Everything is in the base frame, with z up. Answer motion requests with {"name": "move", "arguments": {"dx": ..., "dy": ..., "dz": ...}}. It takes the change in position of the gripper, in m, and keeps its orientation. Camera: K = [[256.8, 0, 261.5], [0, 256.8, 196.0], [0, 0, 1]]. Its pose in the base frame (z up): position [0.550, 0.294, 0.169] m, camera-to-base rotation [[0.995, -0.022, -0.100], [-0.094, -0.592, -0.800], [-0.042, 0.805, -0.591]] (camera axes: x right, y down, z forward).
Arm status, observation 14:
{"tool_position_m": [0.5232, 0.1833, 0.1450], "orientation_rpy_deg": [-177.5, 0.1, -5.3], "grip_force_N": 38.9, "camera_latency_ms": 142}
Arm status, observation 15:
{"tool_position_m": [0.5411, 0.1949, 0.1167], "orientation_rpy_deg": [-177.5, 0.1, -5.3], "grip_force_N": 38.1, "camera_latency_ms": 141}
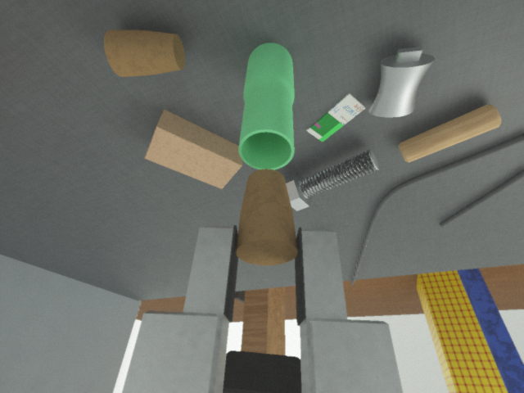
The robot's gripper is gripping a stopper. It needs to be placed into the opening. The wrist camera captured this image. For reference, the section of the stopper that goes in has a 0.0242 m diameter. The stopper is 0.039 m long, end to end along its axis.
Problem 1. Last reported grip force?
38.1 N
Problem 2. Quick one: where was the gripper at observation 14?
[0.5232, 0.1833, 0.1450]
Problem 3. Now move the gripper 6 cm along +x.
{"name": "move", "arguments": {"dx": 0.0600, "dy": 0.0000, "dz": 0.0000}}
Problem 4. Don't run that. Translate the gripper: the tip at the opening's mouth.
{"name": "move", "arguments": {"dx": 0.0008, "dy": 0.0119, "dz": -0.0092}}
